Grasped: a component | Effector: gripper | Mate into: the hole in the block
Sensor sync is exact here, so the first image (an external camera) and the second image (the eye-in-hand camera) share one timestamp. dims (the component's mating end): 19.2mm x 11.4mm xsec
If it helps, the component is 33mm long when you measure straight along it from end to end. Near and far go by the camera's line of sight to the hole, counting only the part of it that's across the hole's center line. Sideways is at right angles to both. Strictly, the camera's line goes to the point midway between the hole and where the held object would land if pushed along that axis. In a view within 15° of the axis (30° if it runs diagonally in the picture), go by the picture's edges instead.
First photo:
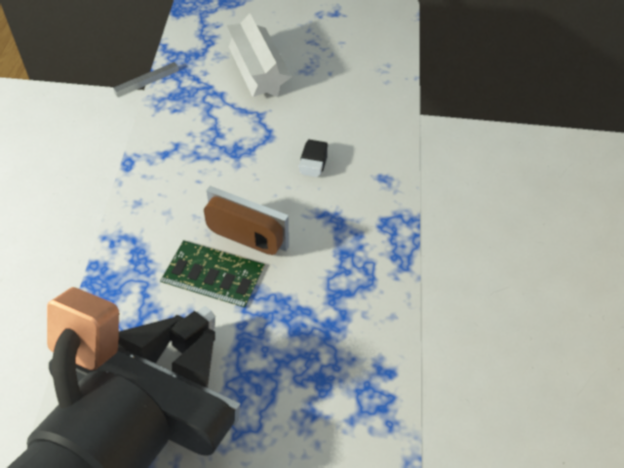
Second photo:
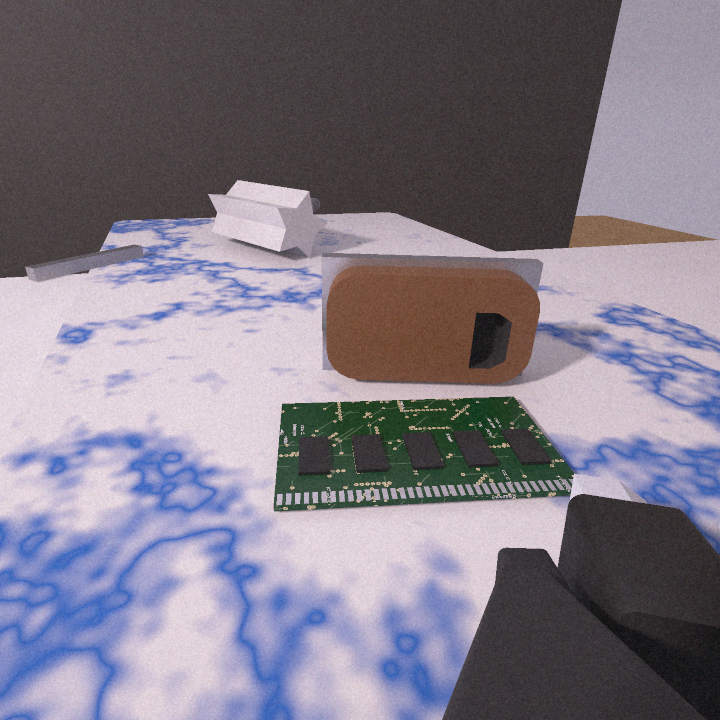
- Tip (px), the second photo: (600, 530)
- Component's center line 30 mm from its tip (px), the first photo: (180, 340)
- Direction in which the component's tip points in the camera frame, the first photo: [0.62, -0.46, 0.64]
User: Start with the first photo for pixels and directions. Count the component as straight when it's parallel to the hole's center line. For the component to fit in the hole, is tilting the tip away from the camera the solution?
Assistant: No
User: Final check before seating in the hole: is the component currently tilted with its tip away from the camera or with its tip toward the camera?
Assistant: It is tilted with its tip 7° away from the camera.
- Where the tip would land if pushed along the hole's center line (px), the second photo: (489, 341)
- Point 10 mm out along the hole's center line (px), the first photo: (255, 250)
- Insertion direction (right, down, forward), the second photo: [0.01, -0.43, 0.90]
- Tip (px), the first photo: (210, 318)
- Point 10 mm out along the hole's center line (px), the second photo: (498, 354)
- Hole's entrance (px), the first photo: (261, 241)
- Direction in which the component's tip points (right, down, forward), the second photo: [0.23, -0.21, 0.95]
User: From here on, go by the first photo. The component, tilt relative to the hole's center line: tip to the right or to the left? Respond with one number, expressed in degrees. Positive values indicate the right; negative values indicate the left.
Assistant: +17
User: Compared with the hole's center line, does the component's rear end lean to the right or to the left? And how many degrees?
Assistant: Left, 17 degrees
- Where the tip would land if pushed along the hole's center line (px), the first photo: (261, 241)
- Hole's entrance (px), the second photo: (490, 341)
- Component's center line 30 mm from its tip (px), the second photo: (669, 679)
